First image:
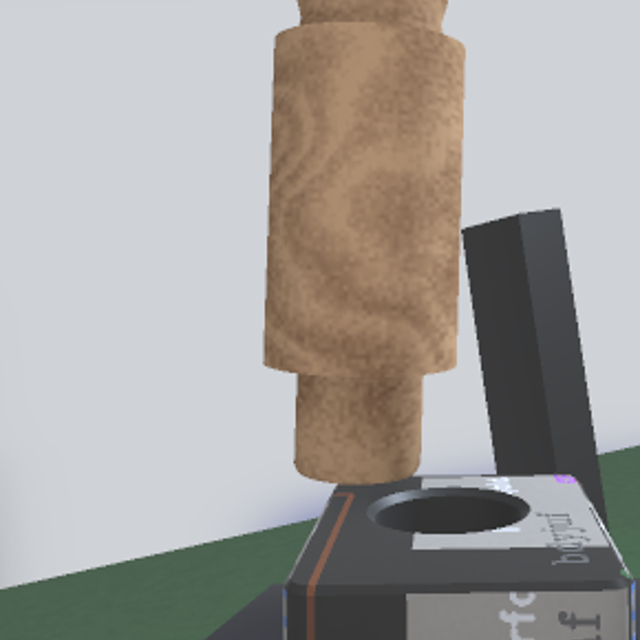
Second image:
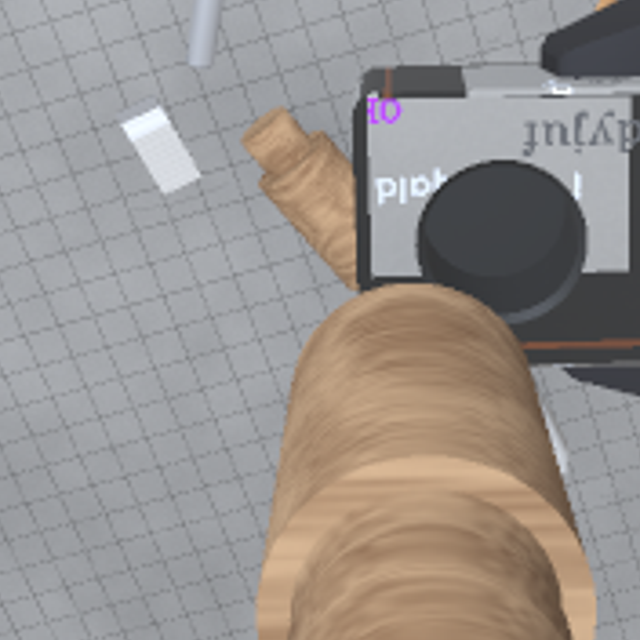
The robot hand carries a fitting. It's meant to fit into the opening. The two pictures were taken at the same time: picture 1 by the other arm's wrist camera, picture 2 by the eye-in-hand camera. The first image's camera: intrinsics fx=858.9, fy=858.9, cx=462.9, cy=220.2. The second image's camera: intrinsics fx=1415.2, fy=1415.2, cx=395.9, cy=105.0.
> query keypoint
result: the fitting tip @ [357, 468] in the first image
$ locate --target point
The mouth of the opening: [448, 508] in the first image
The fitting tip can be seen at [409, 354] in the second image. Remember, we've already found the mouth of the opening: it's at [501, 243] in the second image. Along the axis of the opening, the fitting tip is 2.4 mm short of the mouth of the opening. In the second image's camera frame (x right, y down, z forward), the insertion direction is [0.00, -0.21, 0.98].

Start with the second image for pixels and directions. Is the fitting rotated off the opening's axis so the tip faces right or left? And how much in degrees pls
Left, 1°
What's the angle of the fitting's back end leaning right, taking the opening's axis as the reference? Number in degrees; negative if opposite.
1
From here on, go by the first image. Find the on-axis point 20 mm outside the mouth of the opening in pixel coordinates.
[446, 342]
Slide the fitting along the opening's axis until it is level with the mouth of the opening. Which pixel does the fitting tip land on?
[357, 486]
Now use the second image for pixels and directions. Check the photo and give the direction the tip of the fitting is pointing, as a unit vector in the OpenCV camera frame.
[-0.01, -0.17, 0.98]
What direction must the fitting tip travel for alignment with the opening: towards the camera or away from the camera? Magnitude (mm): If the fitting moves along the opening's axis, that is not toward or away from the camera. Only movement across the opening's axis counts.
Towards, 11.2 mm
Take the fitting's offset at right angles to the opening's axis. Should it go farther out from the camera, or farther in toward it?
Farther in toward the camera, 11.2 mm.
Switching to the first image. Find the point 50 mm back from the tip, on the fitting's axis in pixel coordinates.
[369, 96]
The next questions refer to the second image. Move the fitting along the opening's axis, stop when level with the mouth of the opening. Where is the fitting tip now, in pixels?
[409, 346]
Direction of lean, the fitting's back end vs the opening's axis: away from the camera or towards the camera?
Towards
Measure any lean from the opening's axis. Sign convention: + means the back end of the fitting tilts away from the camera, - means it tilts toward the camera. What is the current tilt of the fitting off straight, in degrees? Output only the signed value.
-2
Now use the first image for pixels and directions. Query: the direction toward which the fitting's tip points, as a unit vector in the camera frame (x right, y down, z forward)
[-0.03, 1.00, -0.03]
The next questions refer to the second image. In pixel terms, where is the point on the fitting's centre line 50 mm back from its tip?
[423, 571]
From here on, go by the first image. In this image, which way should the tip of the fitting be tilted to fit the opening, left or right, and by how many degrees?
Right, 2 degrees
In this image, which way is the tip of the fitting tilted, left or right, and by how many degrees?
Left, 2 degrees
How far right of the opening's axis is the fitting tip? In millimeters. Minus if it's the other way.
-11.5
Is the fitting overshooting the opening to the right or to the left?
left
